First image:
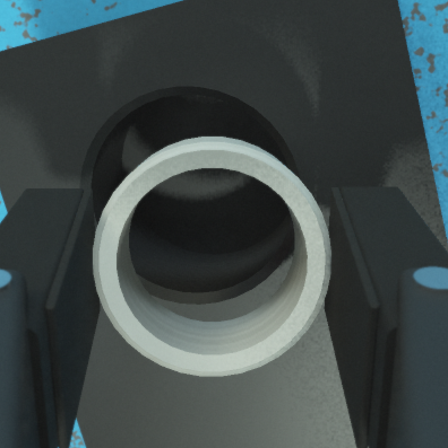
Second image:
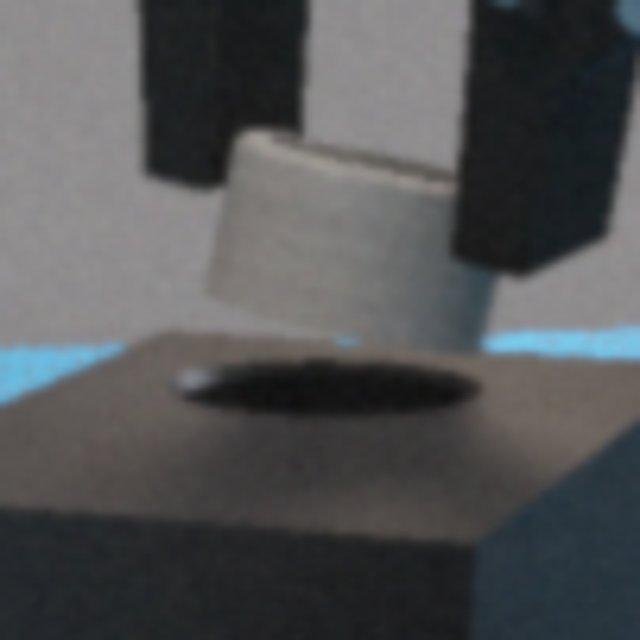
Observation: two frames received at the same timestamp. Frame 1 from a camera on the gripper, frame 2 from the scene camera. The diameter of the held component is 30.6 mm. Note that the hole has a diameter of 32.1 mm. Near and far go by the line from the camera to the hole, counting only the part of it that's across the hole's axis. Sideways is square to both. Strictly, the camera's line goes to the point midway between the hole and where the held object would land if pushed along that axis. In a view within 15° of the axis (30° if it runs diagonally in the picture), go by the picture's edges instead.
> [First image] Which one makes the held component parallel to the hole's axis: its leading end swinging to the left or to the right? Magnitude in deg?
right, 3°

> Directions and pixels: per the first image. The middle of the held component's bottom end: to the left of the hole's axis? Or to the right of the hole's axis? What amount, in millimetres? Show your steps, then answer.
Leading end at (211, 241), hole at (188, 199)
Gap along the axis ≈ 8.5 mm
Pushed straight in, it lands at (220, 224)
Its miss has a component of 39.8 px to the right
Scale that way ≈ 6.46 px/mm
Offset = 39.8 / 6.46 = 6.2 mm
So: right, 6.2 mm

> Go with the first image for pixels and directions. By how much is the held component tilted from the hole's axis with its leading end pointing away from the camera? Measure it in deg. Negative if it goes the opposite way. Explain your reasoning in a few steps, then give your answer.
Leading end at (211, 241)
10 mm back along its center line: (211, 253)
If it were straight, that would be at (200, 263)
The difference has a component of 13.9 px nearer to the camera
At about 6.9 px/mm, that's 13.9 / 6.9 = 2.0 mm
Its back end leans asin(2.0 / 10) = 12° that way, so its leading end points further from the camera
So: +12

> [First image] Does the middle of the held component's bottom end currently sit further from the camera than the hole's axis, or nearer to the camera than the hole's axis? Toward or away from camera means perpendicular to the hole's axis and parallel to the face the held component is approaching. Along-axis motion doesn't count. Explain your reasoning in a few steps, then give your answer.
The first image: leading end at (211, 241), hole at (188, 199)
The second image: leading end at (343, 319), hole at (325, 386)
Let g be the gap along the axis, d the offset away from the first image's camera, and s the offset to the right in the first image
s ≈ 6.2 mm
In the first image it looks 3.2 mm out along the axis: 0.31 g + 0.95 d - 0.07 s = 3.2
In the second image it looks 7.2 mm out along the axis: 0.98 g - 0.08 d - 0.16 s = 7.2
Solving: g = 8.4 mm, d = 1.1 mm
So: further
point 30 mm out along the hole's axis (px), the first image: (146, 261)
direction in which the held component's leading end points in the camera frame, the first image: [0.01, -0.15, 0.99]
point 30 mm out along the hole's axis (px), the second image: (327, 114)
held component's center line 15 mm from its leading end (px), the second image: (373, 184)
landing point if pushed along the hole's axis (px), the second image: (342, 396)
